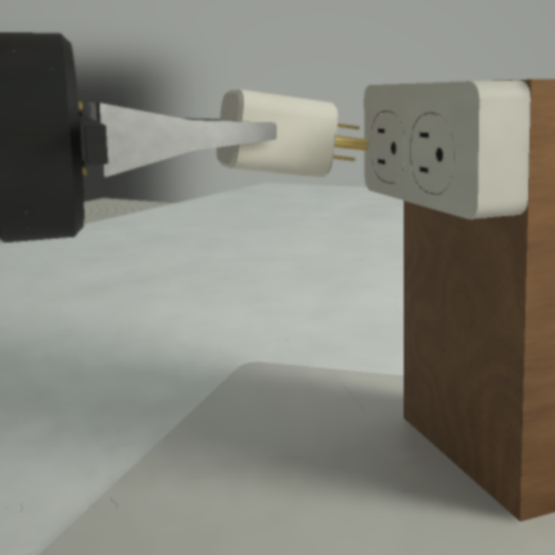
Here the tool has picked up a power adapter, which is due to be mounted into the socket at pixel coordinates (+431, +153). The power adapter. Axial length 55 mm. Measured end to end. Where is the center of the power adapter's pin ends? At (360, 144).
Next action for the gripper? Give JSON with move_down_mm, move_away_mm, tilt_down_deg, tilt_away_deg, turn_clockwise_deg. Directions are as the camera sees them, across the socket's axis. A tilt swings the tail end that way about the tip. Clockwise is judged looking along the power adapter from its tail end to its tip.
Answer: {"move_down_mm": 4.8, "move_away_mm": -34.5, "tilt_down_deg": 9, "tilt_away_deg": 3, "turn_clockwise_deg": 0}
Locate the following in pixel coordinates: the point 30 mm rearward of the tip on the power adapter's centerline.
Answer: (289, 135)
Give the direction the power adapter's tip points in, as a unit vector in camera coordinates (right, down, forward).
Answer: [0.91, 0.08, 0.40]
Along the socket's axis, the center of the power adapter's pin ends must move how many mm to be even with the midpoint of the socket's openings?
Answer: 12.3 mm
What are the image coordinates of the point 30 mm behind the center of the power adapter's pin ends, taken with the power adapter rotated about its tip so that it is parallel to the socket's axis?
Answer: (288, 147)
